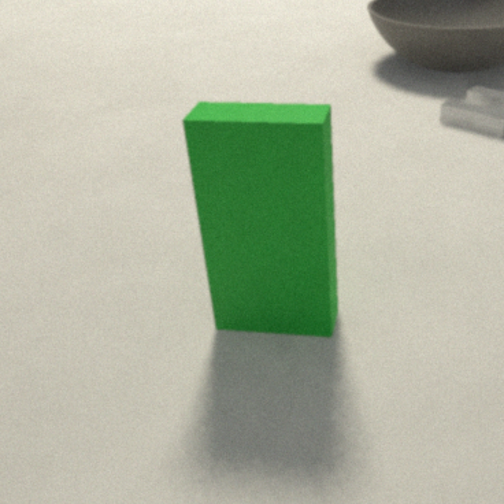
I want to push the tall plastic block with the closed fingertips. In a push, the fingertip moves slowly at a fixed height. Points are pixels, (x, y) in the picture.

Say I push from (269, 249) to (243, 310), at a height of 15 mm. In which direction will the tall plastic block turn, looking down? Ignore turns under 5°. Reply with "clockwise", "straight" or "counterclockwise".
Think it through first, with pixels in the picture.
In the picture, it goes mostly down.
The center of mass is at (268, 225). Projected to the push's height, it's at (274, 287).
The push's line passes left of the center of mass.
Pushing down, left of the center of mass, turns it counterclockwise.
Answer: counterclockwise
